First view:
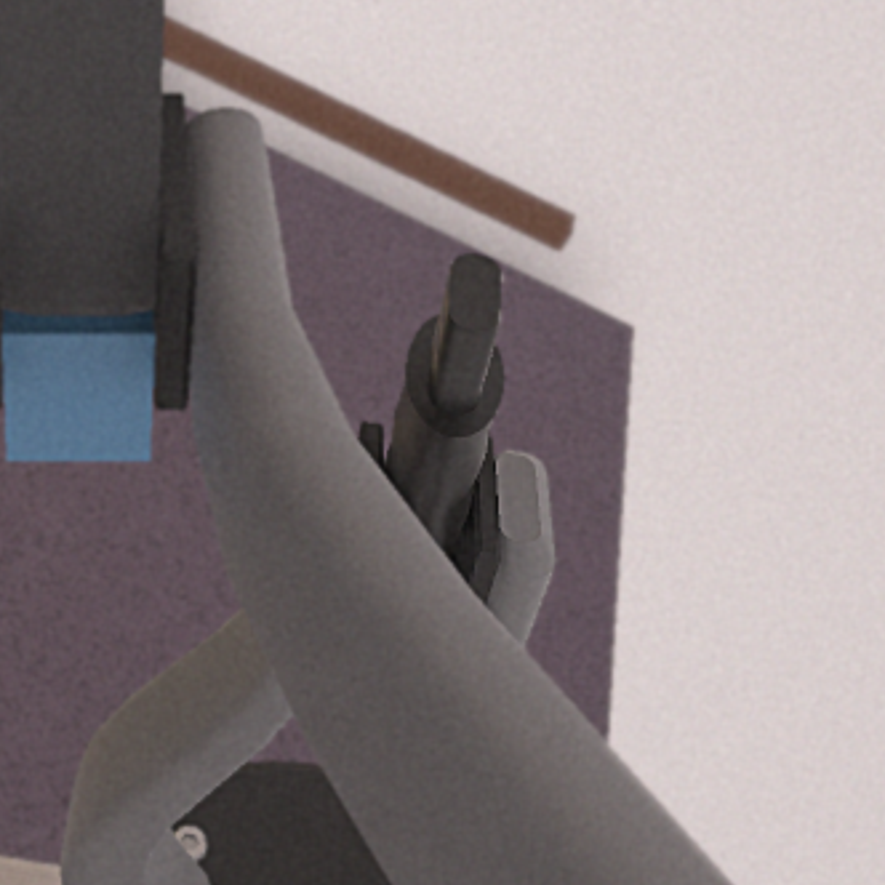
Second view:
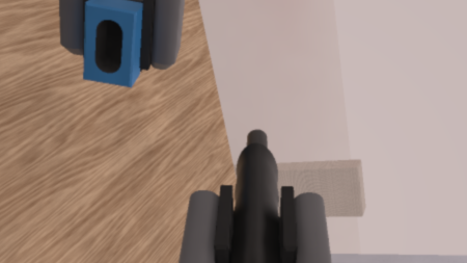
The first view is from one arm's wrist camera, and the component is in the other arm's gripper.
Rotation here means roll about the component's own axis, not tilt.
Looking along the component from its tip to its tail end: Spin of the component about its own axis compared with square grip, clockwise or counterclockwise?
clockwise
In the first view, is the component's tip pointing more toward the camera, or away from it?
toward
